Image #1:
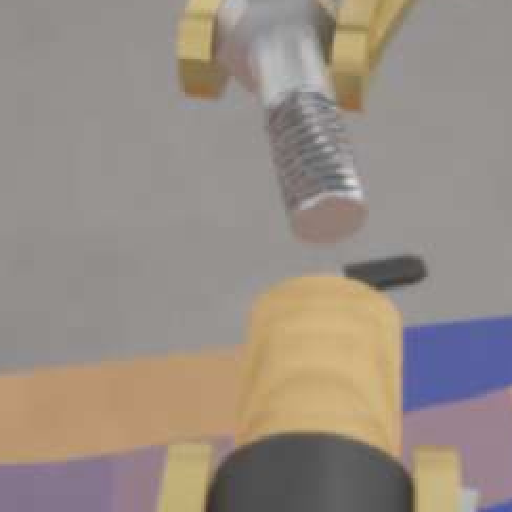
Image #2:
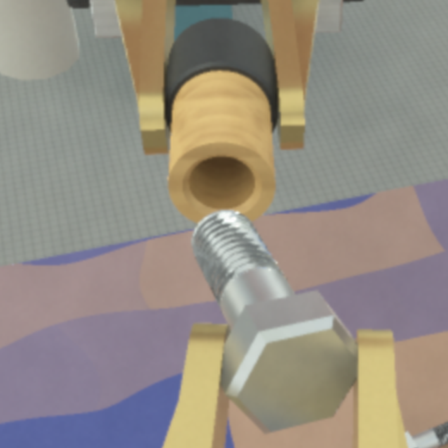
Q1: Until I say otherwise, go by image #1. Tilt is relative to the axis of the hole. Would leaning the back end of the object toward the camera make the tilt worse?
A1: Yes

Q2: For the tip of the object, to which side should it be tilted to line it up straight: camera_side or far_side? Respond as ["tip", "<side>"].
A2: ["tip", "camera_side"]

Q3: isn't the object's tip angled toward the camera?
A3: no

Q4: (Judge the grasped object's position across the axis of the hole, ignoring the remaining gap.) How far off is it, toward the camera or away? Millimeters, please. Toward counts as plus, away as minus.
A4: +2.3 mm

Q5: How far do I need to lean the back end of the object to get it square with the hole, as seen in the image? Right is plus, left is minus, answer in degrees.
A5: 16°

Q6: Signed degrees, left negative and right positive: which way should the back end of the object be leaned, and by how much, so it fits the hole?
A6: +16°
